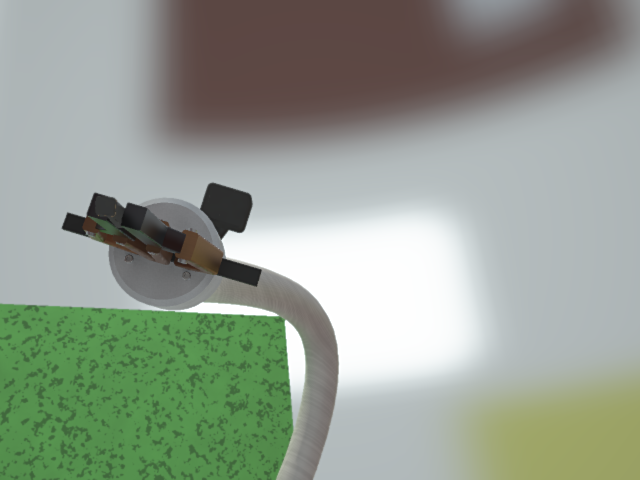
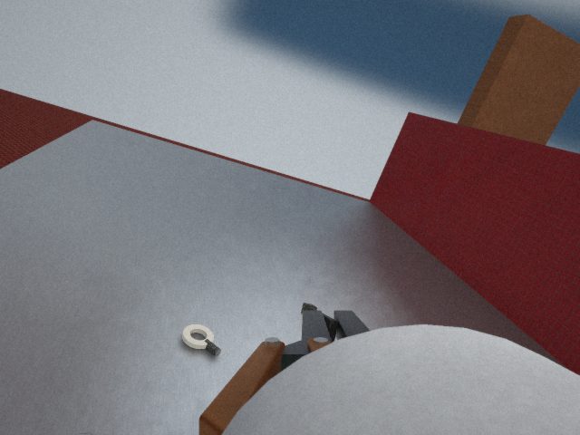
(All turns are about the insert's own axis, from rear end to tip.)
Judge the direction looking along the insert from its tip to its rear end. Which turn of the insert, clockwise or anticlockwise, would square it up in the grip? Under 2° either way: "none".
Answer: clockwise

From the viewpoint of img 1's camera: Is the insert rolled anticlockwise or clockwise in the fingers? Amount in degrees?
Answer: 13.3° anticlockwise

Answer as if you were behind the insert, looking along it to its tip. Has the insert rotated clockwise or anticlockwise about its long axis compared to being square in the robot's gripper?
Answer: clockwise

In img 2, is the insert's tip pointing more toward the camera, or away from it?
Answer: away

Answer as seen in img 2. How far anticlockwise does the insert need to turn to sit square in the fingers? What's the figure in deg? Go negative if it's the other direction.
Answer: +13.3
